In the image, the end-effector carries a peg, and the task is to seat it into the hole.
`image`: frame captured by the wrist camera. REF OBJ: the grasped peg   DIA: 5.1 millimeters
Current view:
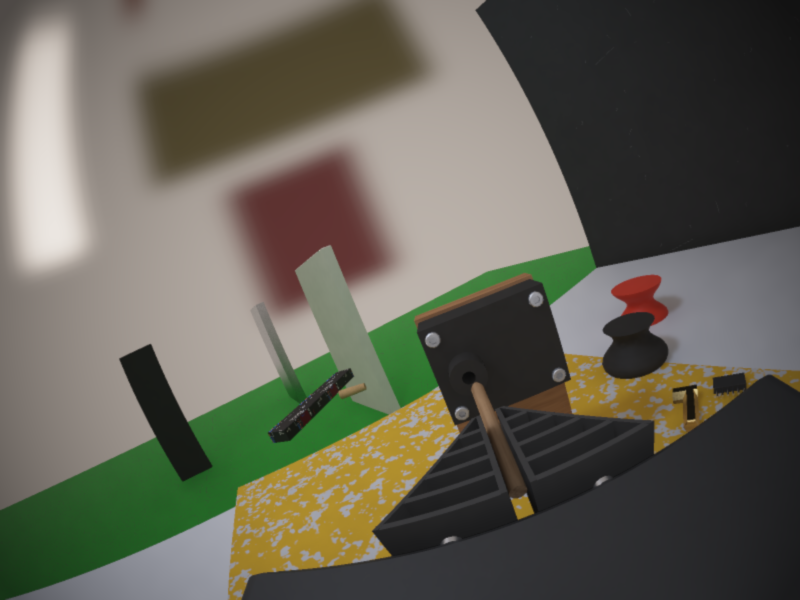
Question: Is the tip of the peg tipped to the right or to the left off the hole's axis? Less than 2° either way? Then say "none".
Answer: left
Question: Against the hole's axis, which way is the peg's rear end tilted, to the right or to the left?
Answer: right
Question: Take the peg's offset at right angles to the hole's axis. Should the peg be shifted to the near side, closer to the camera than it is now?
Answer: Yes
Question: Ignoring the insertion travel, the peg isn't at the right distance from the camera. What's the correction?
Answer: Bring it closer to the camera.
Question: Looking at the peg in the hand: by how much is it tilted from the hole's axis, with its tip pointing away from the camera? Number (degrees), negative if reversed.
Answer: -8
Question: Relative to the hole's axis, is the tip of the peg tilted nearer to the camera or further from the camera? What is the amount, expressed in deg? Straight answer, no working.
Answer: nearer, 8°
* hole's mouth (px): (468, 378)
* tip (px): (475, 385)
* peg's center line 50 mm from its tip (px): (506, 462)
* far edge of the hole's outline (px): (470, 384)
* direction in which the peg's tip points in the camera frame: [0.00, -0.25, 0.97]
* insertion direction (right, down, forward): [0.09, -0.14, 0.99]
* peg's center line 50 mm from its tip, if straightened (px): (495, 448)
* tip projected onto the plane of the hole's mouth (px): (475, 383)
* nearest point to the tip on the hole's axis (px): (469, 379)
